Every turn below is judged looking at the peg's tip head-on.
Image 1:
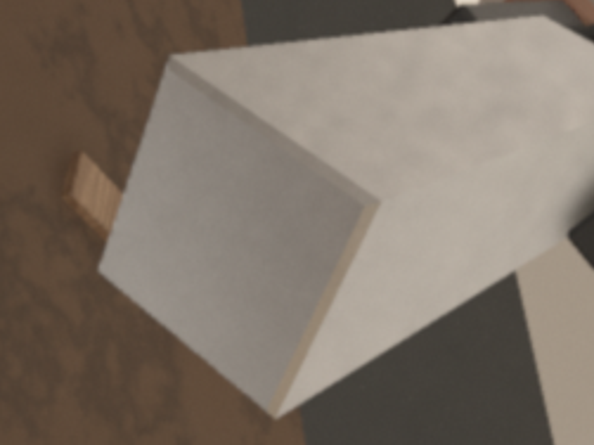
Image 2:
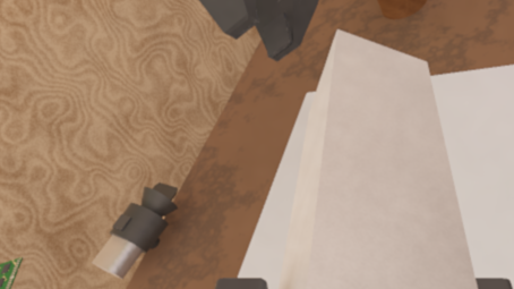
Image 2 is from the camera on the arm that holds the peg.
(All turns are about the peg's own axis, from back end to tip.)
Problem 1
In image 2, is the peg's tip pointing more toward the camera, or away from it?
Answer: Away
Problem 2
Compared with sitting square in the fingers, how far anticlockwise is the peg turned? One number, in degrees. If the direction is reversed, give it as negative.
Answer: 19
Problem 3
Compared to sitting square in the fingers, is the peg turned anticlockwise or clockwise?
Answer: Anticlockwise
